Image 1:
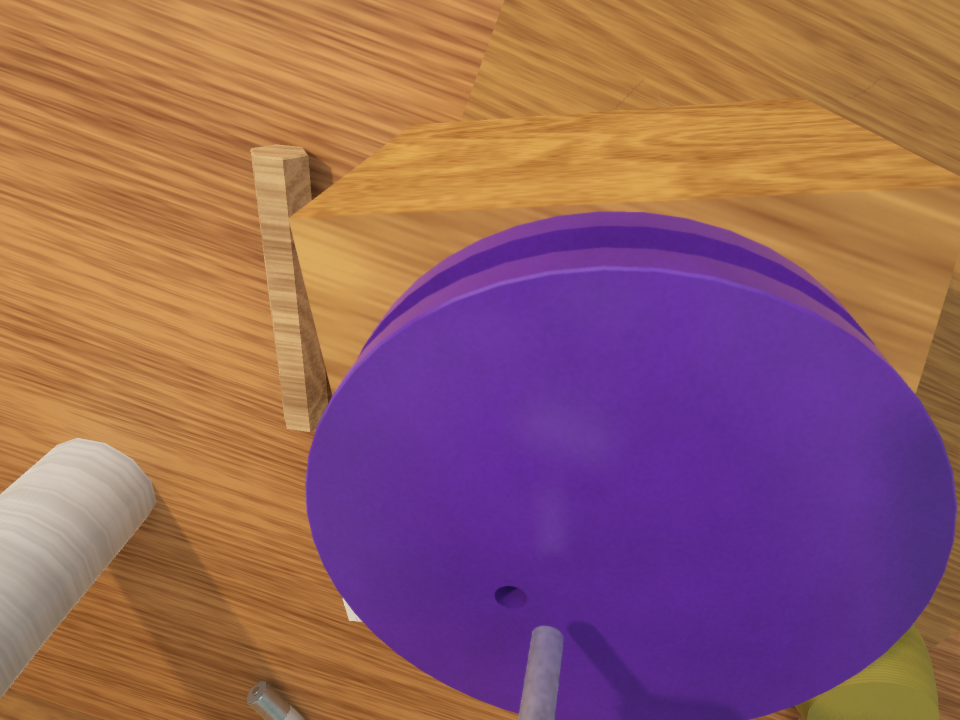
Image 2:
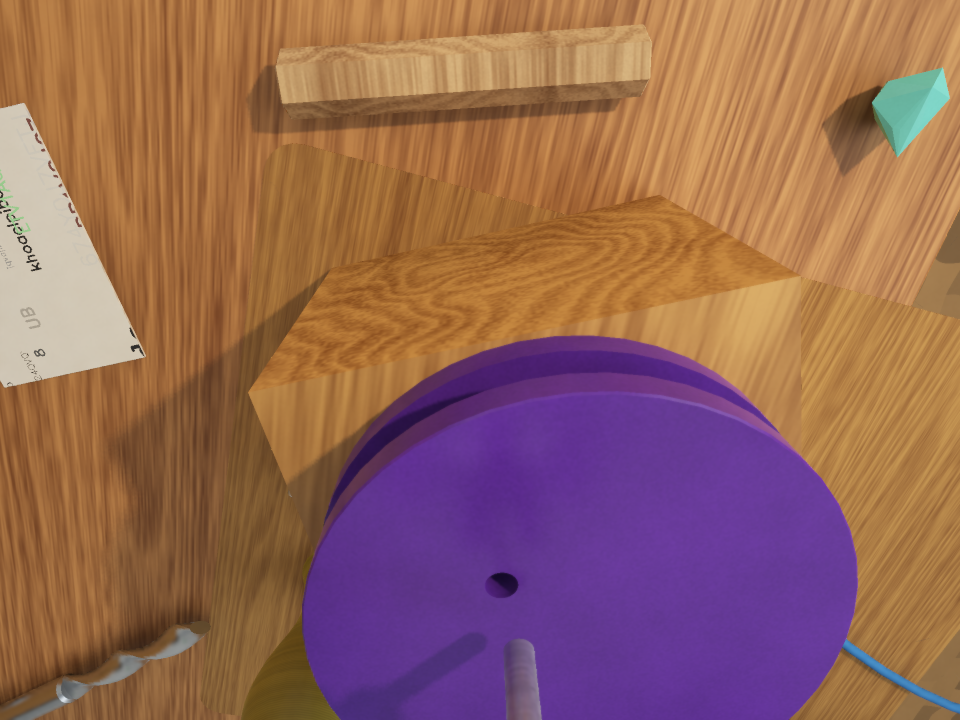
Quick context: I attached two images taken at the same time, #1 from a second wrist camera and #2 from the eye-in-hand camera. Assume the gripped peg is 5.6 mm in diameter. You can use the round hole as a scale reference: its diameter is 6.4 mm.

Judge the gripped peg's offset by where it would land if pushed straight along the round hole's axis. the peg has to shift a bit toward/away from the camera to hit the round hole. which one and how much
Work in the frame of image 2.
toward, 7.5 mm

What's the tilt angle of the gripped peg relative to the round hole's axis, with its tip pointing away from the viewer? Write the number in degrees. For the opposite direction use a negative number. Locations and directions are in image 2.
4
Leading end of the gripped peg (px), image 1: (548, 633)
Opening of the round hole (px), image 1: (510, 597)
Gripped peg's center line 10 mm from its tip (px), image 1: (540, 686)
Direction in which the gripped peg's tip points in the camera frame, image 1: [0.22, -0.51, 0.83]
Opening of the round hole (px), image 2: (501, 585)
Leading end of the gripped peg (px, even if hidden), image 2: (518, 648)
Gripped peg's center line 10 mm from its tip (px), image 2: (522, 695)
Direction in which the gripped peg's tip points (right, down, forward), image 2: [0.00, -0.35, 0.94]
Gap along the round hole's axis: 8.0 mm
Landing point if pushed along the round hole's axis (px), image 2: (514, 613)
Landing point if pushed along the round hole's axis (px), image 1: (550, 596)
